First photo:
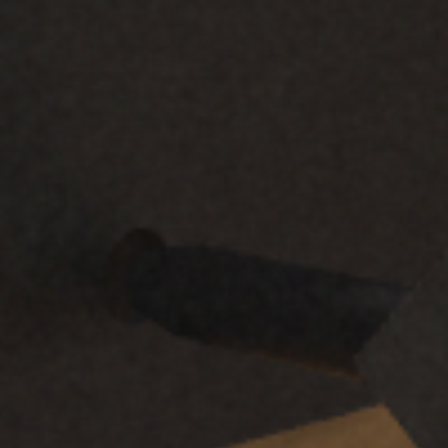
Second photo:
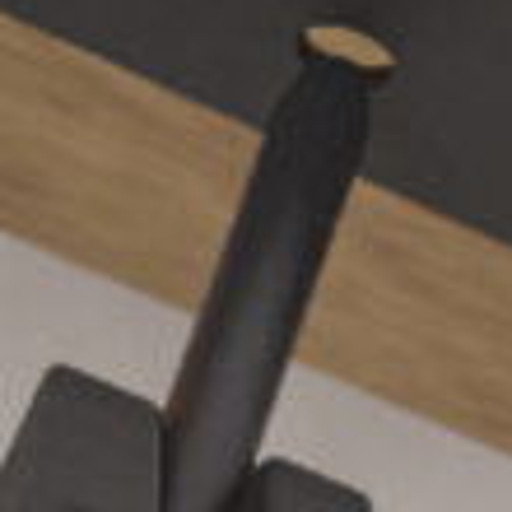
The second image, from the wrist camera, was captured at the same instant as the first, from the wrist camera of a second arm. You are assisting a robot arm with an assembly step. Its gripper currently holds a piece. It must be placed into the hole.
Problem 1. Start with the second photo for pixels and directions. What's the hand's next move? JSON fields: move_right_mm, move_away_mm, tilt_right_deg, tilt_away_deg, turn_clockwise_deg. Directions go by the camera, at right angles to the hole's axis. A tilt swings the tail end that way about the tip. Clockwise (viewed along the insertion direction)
{"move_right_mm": 0.0, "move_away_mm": -0.1, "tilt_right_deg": 0, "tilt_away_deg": 0, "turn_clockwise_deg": 0}
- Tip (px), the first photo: [148, 281]
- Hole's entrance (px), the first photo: [136, 277]
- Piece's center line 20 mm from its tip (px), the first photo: [365, 330]
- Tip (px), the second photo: [339, 73]
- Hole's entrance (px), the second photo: [344, 58]
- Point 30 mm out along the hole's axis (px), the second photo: [206, 444]
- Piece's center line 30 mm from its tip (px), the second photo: [199, 461]
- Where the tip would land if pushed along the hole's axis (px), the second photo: [344, 59]
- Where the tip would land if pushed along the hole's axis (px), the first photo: [136, 278]
